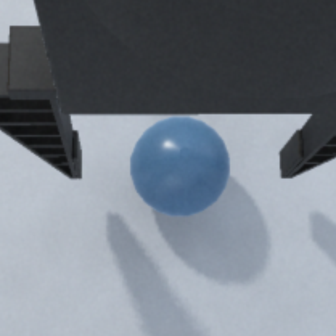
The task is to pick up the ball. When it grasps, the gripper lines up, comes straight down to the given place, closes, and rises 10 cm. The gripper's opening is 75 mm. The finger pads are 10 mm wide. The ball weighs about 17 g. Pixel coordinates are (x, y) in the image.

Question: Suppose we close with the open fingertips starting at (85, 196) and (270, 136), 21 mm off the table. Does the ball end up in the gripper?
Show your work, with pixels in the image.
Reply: Way in: clear.
The fingers overlap it by 17 mm from their tips.
Width at the pads: 37 mm
Once gripped, the pads press on it about 10° from head-on.
Weight: about 17 g
Center of mass: (179, 166), 0 mm horizontally from the middle of where it's gripped
The pads can hold that.
Answer: Yes.
